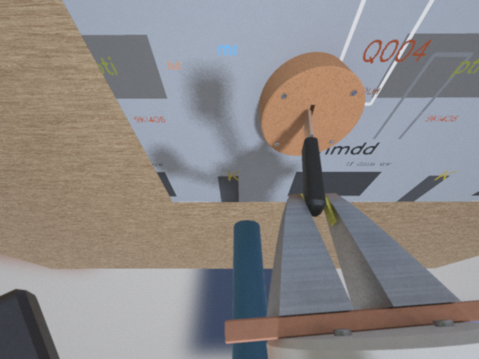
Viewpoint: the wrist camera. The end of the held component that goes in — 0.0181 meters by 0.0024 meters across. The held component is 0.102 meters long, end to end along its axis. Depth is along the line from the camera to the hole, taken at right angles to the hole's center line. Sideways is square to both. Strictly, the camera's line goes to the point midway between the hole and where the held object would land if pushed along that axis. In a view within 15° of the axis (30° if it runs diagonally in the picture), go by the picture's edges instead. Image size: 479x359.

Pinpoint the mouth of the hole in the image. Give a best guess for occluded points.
(310, 115)
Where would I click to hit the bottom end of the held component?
(306, 115)
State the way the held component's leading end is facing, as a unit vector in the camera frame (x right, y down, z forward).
[0.19, -0.75, 0.64]
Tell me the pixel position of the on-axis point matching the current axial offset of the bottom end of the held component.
(310, 115)
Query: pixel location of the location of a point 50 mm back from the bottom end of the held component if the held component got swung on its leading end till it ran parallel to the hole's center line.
(322, 152)
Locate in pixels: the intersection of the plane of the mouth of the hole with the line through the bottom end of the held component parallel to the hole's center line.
(306, 115)
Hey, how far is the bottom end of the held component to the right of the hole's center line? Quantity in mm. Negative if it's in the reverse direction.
-2.8
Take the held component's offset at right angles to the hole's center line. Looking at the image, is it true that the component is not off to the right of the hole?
Yes
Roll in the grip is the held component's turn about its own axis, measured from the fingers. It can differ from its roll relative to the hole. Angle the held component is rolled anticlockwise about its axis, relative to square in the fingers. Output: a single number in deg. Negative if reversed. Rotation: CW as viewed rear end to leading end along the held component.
+6
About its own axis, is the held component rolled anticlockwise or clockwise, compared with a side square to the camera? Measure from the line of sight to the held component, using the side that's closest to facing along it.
clockwise
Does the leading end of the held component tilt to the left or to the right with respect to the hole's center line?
right
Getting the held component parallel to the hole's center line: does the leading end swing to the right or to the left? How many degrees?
left, 8°
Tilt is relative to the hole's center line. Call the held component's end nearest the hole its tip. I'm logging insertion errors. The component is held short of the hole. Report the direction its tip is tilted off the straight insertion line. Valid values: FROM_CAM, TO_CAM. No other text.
FROM_CAM
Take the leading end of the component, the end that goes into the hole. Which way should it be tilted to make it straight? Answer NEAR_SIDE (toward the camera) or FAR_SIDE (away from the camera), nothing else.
NEAR_SIDE
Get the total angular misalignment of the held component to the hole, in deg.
11°
